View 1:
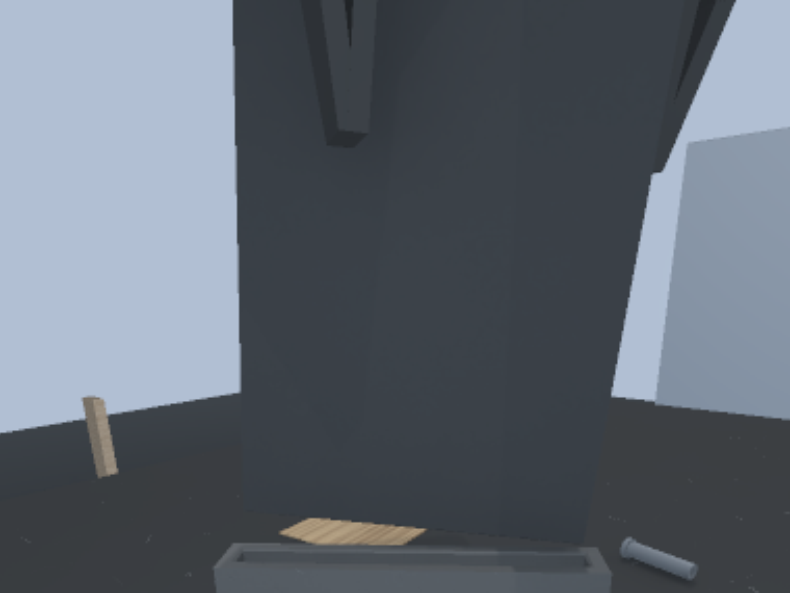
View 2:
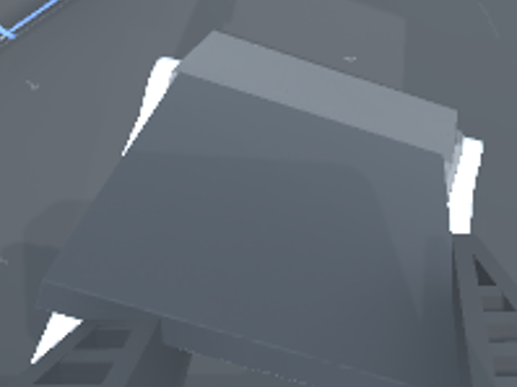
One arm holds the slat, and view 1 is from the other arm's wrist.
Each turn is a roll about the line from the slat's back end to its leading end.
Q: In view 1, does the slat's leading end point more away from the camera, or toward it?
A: Away

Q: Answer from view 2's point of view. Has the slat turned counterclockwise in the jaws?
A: No

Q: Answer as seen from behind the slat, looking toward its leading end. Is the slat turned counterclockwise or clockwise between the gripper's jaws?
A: Clockwise
